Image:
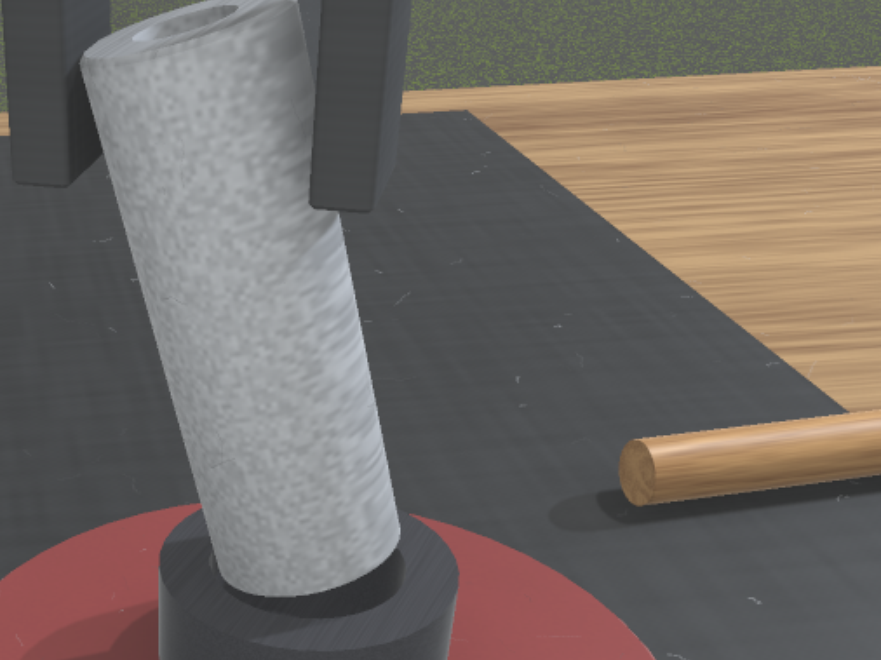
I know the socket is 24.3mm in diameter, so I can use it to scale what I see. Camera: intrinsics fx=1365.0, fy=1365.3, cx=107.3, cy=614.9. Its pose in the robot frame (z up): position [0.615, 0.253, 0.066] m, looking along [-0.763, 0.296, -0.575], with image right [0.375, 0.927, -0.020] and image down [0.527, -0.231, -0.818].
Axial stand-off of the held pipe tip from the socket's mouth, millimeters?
3.1 mm

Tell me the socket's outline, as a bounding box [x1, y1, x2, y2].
[210, 512, 405, 618]

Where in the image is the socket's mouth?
(307, 562)

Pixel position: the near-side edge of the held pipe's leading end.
(303, 595)

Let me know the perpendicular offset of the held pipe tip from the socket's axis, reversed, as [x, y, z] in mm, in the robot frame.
[-0.8, 0.5, 0.0]

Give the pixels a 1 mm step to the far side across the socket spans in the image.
4.3

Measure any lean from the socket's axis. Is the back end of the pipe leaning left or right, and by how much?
Left, 15°

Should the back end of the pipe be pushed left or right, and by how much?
Right, 15°

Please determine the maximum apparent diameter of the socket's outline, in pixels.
196 px

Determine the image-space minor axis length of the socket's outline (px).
105 px

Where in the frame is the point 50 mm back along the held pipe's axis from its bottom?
(212, 141)

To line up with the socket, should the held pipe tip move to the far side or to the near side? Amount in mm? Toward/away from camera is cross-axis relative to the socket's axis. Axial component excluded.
Far side, 0.9 mm

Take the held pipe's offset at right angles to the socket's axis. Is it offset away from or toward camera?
Toward

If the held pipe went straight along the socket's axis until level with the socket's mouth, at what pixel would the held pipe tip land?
(306, 566)

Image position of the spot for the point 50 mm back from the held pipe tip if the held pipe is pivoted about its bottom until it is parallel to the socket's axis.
(339, 130)

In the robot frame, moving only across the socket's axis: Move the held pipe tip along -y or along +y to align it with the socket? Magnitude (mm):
+y, 0.5 mm

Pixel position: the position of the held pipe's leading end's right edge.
(400, 530)

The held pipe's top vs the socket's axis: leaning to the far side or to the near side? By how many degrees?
Far side, 1 deg

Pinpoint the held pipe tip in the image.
(308, 545)

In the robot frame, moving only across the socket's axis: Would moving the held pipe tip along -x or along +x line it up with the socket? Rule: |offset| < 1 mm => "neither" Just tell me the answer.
neither

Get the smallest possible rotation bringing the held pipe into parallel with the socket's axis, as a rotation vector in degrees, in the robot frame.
[-12, 9, 0]
